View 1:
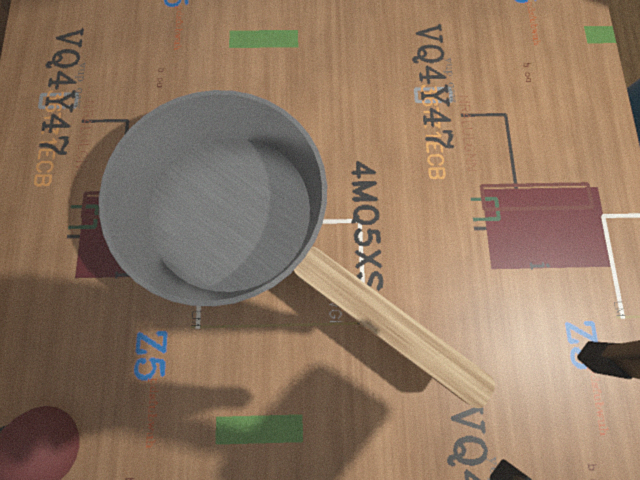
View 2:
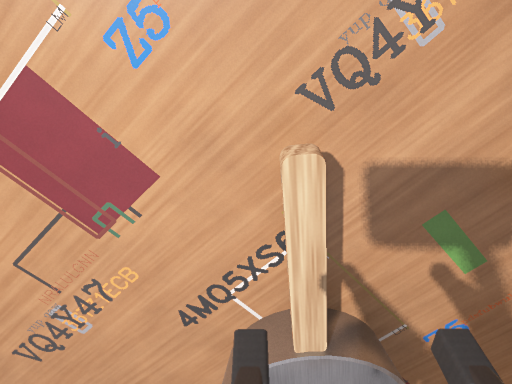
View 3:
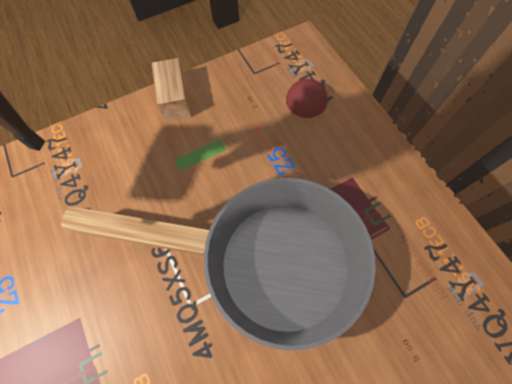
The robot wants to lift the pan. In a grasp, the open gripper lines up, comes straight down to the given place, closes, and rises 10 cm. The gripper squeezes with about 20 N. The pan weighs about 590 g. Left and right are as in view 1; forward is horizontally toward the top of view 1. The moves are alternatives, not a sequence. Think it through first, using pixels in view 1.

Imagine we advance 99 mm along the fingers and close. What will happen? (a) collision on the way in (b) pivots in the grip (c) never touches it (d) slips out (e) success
Open fingertips: [431, 406] and [477, 348]
Their height above the table: 39 mm
Way in: clear.
The fingers overlap it by 9 mm from their tips.
Width at the pads: 22 mm
Once gripped, the pads press on it about 5° from head-on.
Weight: about 590 g
Center of mass: [235, 213], 189 mm horizontally from the middle of where it's gripped
That's more twist than the pads can resist.
Answer: b

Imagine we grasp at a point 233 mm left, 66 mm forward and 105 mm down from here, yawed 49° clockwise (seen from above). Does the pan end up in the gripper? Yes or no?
Open fingertips: [73, 273] and [143, 275]
Their height above the table: 32 mm
Way in: a finger hits the pan at [142, 279].
Answer: No
